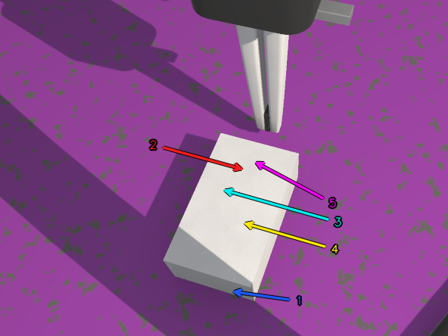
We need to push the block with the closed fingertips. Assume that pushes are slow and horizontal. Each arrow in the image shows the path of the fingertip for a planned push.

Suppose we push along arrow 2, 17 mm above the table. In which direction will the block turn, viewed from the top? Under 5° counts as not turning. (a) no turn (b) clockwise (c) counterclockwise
b
